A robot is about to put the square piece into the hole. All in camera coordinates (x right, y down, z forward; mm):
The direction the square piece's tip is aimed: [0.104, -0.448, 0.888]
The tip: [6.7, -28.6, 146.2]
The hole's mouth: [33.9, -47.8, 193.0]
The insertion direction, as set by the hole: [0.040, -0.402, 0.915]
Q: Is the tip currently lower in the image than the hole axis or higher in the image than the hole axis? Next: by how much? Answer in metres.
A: Higher, 0.001 m
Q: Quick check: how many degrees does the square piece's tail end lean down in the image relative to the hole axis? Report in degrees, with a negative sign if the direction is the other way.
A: 3
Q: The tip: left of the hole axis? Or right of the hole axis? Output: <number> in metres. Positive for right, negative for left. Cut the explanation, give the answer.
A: -0.025
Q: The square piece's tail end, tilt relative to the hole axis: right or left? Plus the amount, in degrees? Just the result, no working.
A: Left, 4 degrees
